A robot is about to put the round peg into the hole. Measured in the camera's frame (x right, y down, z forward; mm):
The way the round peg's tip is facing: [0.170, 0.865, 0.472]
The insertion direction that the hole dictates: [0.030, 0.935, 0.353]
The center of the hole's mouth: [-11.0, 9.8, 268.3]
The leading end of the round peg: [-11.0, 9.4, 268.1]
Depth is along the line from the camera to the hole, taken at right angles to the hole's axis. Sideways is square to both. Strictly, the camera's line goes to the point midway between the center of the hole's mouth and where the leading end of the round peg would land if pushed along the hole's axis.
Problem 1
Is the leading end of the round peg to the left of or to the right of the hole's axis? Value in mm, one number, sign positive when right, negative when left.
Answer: 0.0
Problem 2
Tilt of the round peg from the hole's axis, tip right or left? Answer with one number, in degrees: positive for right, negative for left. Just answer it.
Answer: 9
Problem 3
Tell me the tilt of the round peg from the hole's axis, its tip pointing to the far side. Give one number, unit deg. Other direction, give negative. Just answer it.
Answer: 7
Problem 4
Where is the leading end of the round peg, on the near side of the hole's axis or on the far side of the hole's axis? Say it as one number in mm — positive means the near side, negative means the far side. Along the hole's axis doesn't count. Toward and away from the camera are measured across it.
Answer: 0.0
